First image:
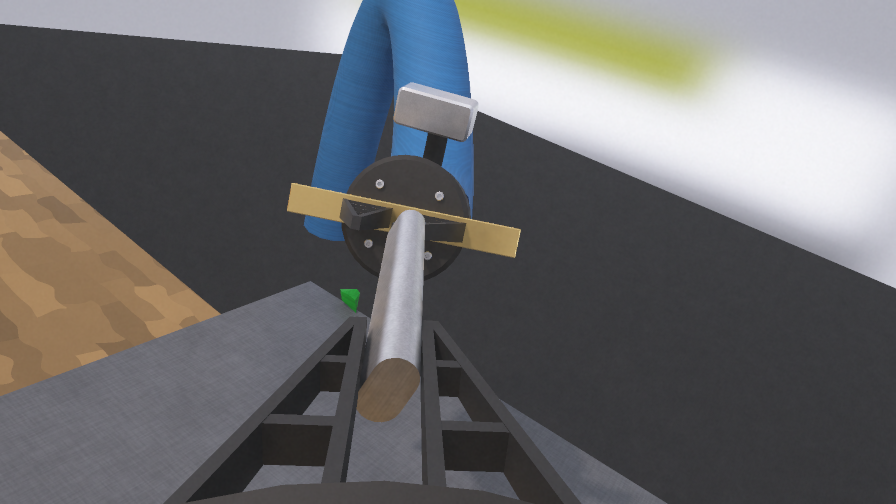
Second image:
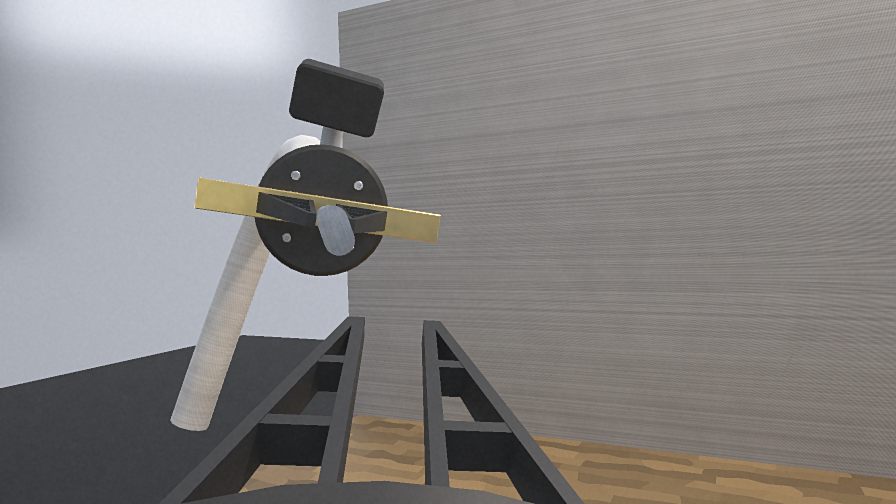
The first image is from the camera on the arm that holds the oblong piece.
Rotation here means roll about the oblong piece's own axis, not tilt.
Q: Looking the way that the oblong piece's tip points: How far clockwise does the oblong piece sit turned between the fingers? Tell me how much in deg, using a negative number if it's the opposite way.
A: 27
